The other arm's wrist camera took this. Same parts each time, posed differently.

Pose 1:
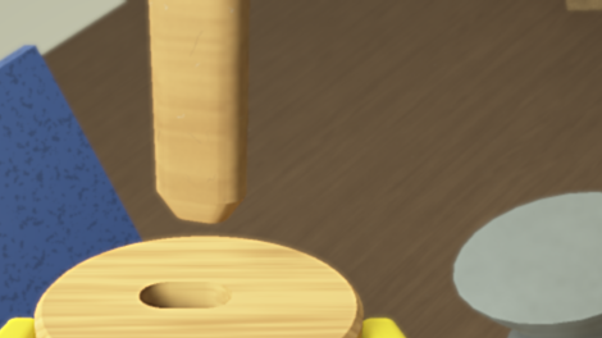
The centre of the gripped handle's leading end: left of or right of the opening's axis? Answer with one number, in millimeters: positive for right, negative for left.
2.9

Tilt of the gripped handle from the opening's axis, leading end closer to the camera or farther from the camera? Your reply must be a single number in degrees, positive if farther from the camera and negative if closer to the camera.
0

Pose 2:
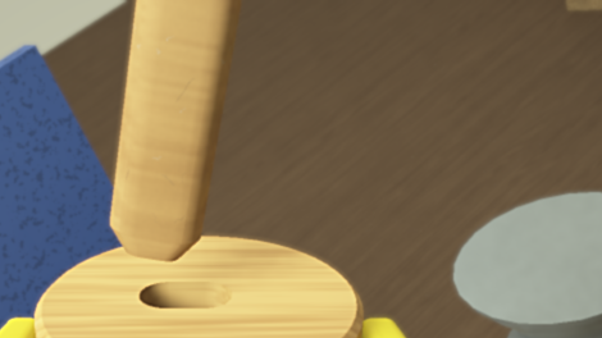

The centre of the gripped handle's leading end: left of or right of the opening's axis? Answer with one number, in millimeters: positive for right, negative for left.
-5.1

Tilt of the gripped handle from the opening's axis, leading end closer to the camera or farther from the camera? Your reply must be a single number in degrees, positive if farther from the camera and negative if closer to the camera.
-2

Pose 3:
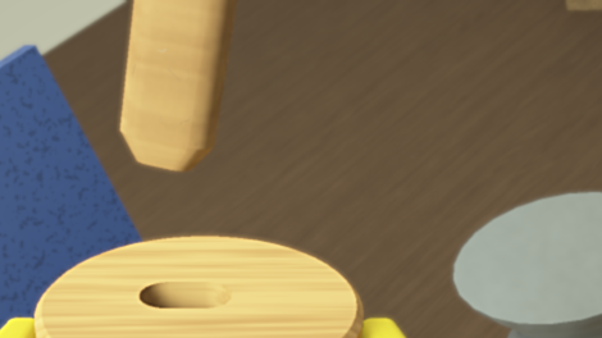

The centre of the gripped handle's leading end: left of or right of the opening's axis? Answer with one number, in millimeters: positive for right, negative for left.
-2.6

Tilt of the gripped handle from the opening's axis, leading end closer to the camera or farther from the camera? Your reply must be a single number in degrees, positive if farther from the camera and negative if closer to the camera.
-5

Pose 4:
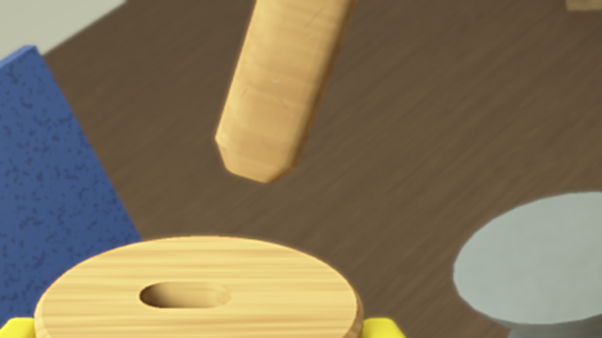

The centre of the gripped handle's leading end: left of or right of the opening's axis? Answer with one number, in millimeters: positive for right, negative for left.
10.8

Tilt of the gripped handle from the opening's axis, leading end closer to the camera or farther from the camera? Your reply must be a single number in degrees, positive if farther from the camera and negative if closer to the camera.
1

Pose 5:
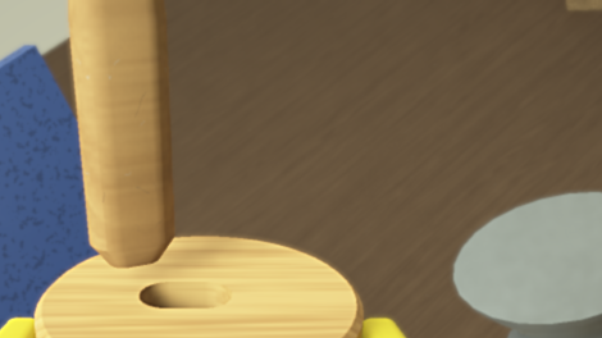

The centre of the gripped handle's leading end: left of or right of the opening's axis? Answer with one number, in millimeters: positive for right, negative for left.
-8.2

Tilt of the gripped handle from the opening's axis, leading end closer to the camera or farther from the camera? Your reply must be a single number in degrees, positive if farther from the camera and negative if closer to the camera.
0

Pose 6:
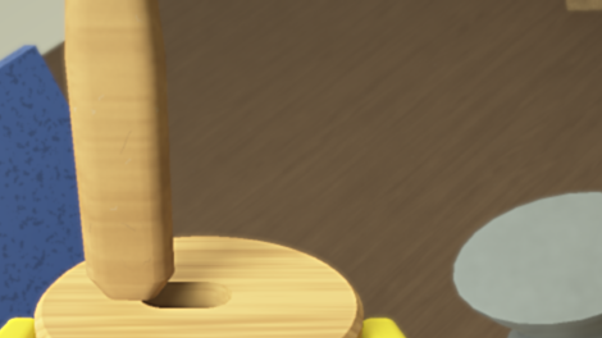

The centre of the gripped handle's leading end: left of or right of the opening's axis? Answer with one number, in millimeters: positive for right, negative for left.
-8.8

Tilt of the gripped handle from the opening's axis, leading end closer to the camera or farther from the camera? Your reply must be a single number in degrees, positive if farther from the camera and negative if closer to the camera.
0

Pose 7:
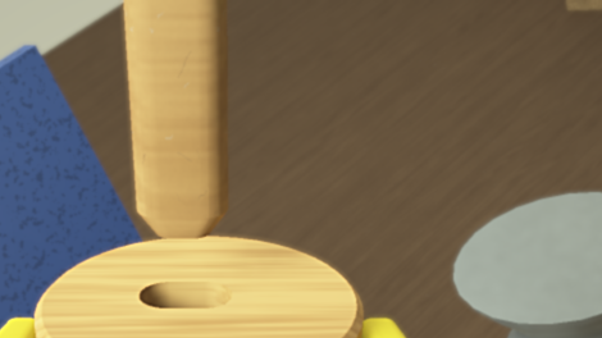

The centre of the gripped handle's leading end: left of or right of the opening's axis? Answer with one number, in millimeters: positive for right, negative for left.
0.0

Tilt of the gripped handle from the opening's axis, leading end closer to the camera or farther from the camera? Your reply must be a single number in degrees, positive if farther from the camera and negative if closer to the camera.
0
